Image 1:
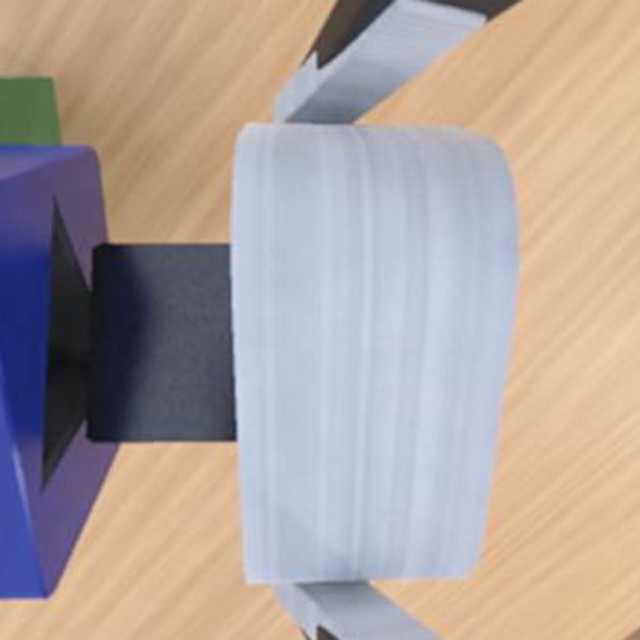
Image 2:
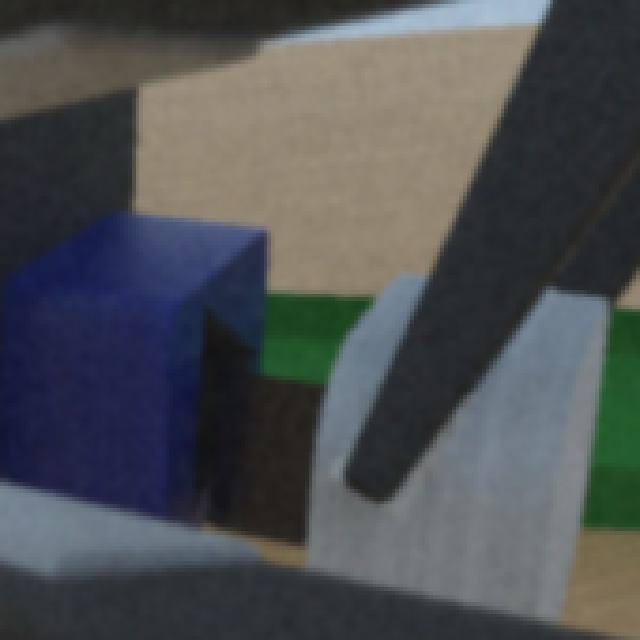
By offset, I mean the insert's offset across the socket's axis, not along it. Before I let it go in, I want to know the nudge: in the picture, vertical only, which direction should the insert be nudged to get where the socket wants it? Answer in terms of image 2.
Up

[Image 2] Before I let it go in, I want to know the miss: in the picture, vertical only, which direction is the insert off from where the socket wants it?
Down
